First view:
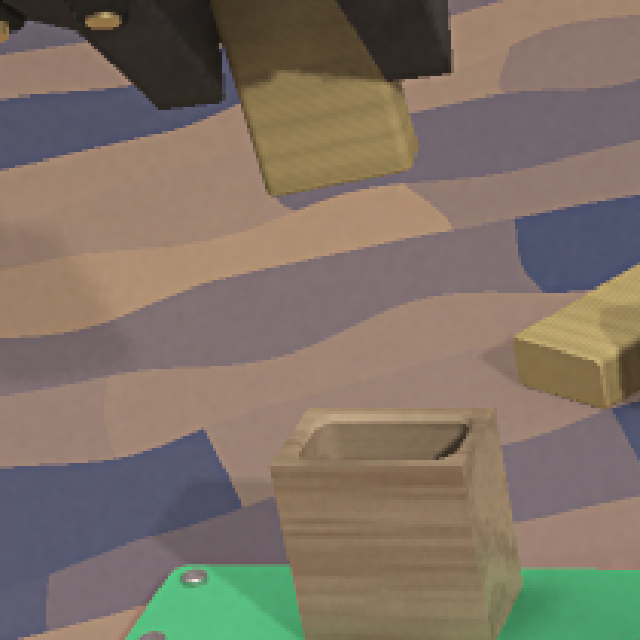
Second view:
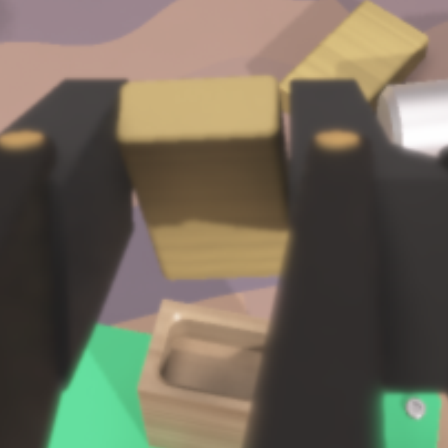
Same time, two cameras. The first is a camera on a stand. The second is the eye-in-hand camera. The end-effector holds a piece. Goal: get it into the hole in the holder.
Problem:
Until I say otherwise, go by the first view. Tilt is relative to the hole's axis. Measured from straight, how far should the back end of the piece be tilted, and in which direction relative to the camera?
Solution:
2°, toward the camera

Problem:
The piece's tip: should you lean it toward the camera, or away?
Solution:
away

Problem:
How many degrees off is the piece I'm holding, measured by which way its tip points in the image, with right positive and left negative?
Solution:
6°

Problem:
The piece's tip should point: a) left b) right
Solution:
a

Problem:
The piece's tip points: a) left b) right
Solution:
b

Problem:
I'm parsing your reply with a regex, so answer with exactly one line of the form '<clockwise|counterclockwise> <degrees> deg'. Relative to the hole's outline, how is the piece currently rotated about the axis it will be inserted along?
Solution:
counterclockwise 11 deg

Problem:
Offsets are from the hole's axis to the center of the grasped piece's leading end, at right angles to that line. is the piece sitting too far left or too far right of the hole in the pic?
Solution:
too far right

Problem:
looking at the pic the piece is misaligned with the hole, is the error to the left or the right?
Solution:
to the right
